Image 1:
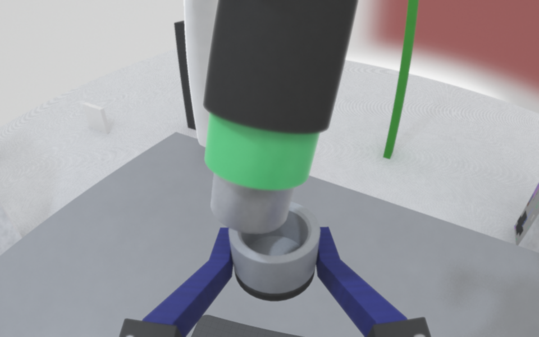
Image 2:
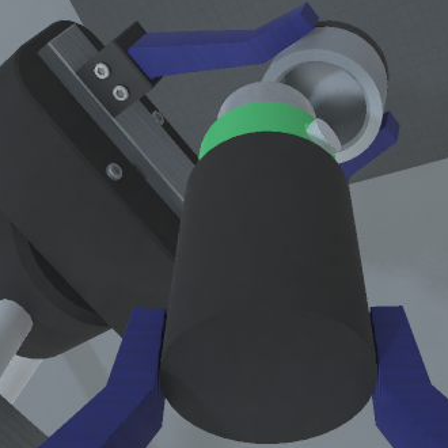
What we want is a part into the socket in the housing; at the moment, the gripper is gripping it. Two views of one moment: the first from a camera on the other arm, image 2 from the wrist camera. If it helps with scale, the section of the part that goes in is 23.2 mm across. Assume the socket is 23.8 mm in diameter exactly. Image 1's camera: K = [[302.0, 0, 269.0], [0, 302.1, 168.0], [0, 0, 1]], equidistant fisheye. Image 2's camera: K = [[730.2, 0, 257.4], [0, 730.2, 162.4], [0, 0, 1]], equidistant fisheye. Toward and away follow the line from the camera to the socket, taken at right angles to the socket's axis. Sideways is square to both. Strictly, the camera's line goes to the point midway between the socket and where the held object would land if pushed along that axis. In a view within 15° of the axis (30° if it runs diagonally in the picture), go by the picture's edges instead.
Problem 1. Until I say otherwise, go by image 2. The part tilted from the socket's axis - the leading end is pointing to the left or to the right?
Left

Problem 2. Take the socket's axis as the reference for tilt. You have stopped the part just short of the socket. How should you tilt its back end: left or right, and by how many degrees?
Left, 14°

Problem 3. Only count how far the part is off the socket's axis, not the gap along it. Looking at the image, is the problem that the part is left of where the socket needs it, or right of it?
It's left of it.

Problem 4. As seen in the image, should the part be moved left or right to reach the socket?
Right
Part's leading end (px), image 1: (248, 210)
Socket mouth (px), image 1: (274, 228)
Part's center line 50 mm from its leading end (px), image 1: (280, 38)
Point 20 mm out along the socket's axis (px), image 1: (274, 181)
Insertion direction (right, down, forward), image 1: [0.02, 0.84, 0.54]
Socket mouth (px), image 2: (318, 109)
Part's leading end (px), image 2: (266, 123)
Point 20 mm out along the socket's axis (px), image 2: (304, 146)
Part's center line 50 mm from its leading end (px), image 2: (267, 265)
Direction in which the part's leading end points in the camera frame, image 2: [0.01, -0.55, 0.83]
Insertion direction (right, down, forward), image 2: [0.23, -0.48, 0.84]
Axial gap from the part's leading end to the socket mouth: 14 mm
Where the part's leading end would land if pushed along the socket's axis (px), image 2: (278, 99)
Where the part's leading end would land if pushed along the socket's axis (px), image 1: (251, 242)
